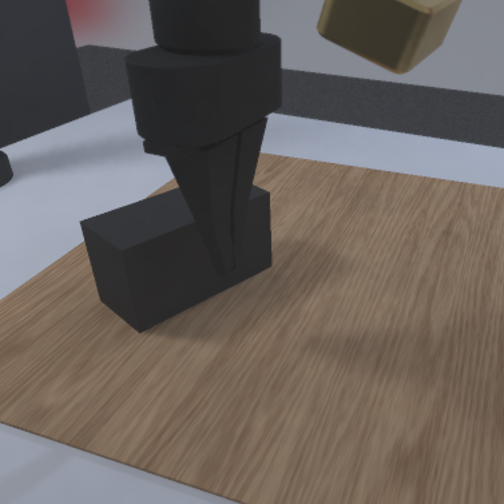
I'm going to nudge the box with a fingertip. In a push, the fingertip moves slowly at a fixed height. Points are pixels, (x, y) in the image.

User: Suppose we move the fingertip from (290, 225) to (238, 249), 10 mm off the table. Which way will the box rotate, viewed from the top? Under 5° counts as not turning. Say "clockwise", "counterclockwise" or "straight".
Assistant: straight
